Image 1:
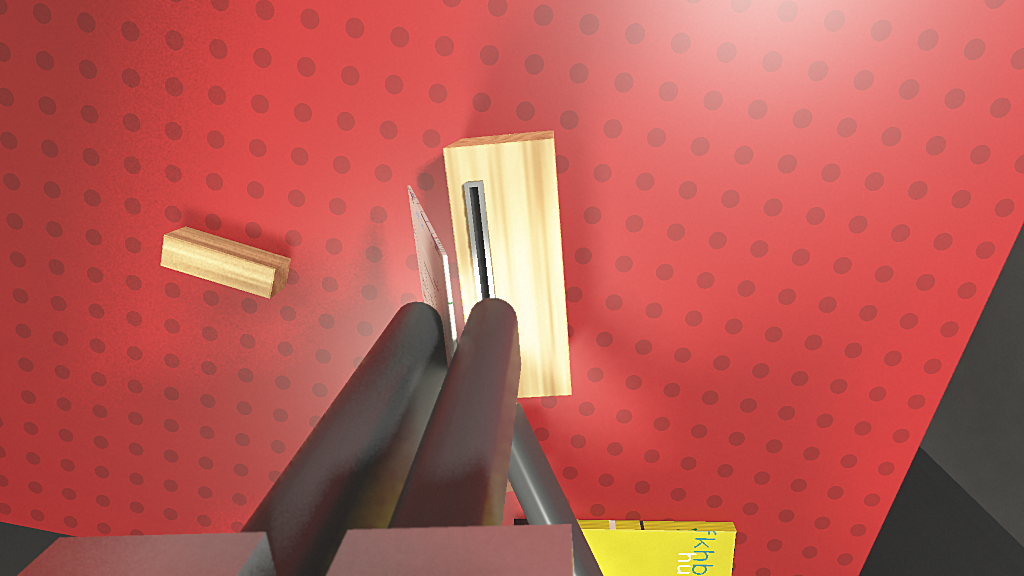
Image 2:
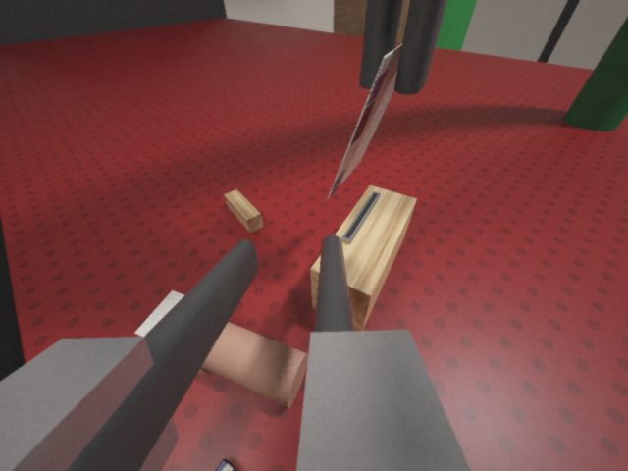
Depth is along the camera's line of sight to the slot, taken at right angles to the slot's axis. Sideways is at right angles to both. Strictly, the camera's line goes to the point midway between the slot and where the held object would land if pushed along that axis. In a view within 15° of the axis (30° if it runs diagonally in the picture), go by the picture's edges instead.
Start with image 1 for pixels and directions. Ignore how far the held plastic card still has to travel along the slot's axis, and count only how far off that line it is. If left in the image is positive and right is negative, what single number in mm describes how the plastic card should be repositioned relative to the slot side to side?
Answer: -19 mm

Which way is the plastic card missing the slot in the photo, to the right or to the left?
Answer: It's missing it to the left.

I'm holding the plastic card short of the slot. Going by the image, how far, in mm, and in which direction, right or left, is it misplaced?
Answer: 19 mm, left

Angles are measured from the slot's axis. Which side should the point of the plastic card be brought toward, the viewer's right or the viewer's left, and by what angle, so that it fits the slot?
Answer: The viewer's right, 16°

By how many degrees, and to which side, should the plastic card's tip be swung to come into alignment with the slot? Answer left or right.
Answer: 16 degrees, right
